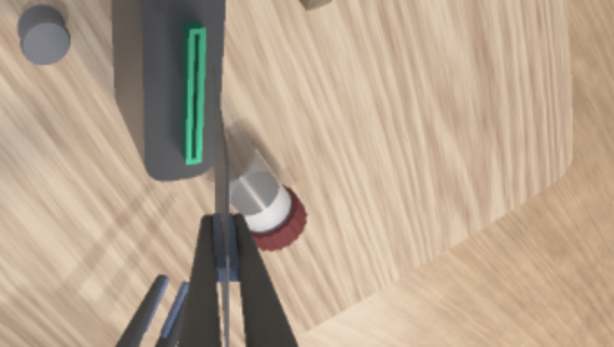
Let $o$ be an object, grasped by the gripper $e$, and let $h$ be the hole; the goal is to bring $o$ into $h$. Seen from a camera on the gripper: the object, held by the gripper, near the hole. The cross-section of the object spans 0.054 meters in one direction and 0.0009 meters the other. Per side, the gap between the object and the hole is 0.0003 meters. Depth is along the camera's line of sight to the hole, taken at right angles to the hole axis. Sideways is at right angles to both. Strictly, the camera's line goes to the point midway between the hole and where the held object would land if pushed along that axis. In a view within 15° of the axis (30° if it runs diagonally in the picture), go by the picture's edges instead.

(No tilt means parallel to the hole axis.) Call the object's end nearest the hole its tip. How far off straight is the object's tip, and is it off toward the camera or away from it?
20°, away from the camera
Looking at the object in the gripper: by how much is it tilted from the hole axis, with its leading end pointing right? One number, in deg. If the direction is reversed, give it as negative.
+9
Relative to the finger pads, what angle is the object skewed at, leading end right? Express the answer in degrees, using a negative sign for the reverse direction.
0
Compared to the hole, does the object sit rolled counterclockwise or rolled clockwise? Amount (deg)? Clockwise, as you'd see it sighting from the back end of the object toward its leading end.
1 deg counterclockwise
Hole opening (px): (195, 100)
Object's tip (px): (215, 140)
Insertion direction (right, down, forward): [-0.29, -0.60, 0.75]
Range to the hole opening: 26.6 cm
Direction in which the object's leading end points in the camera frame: [0.01, -0.43, 0.90]
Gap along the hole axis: 28 mm
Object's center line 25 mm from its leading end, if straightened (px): (240, 182)
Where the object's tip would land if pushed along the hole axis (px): (191, 101)
